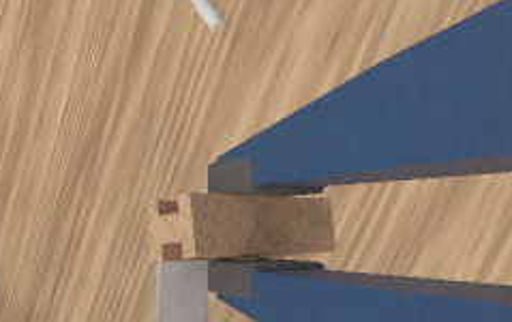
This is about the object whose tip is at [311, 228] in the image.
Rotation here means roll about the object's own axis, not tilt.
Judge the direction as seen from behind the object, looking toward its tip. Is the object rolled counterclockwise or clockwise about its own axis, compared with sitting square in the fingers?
Counterclockwise
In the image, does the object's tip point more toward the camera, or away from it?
Away
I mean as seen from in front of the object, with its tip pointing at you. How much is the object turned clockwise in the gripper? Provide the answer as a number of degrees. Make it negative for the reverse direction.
7.7
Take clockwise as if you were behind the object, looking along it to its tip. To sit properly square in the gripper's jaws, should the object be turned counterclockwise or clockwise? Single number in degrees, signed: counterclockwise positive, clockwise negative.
-7.7
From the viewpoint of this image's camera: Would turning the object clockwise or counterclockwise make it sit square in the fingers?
Clockwise
